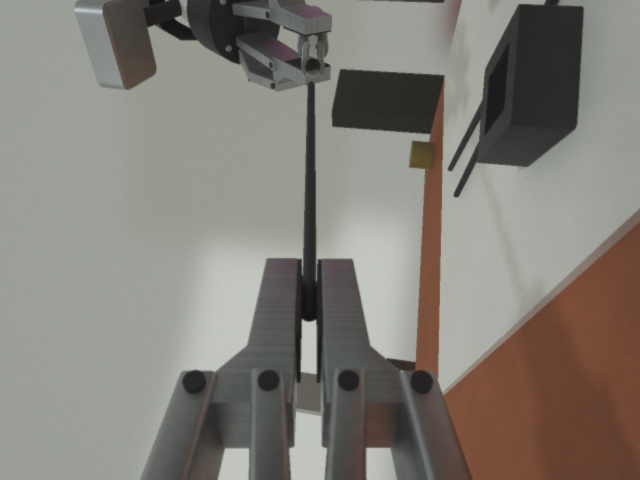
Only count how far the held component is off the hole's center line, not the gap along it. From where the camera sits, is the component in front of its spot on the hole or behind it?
behind
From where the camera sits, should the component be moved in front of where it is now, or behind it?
in front
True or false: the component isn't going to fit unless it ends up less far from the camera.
True
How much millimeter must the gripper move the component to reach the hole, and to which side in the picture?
1 mm to the right
